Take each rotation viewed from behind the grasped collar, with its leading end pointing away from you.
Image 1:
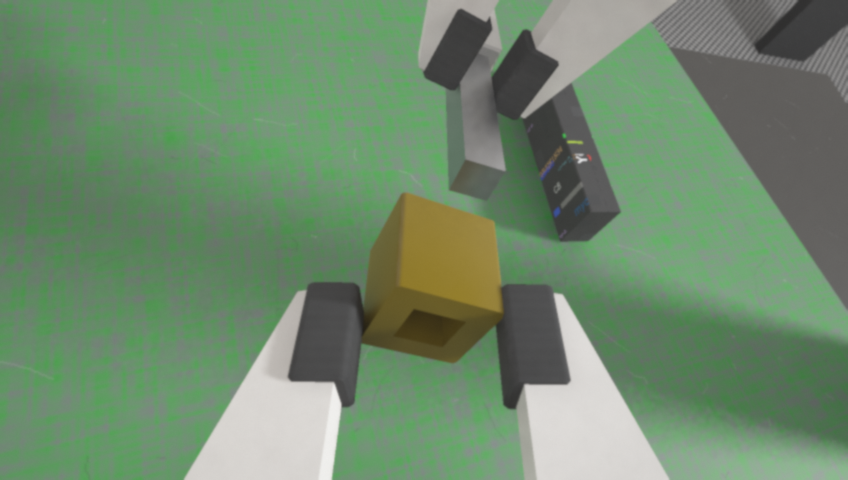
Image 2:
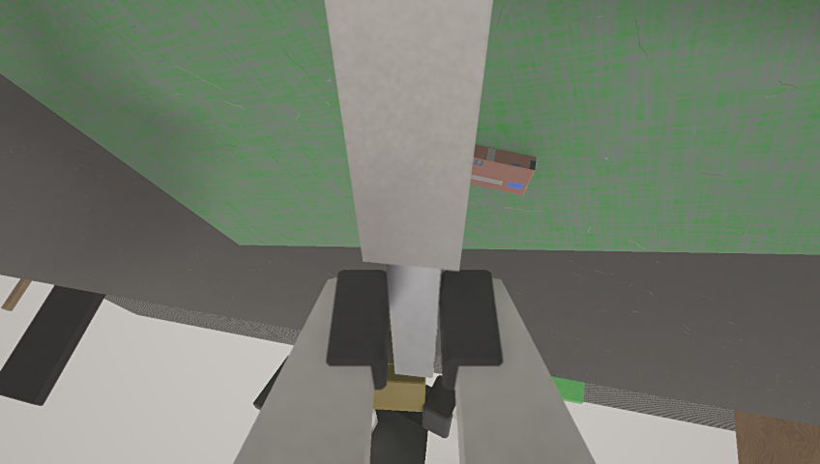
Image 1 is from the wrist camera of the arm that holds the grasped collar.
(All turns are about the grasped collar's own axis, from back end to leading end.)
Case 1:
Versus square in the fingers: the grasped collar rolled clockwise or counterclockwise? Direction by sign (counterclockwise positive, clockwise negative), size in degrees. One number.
-24

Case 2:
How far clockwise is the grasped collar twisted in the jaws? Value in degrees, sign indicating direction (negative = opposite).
24
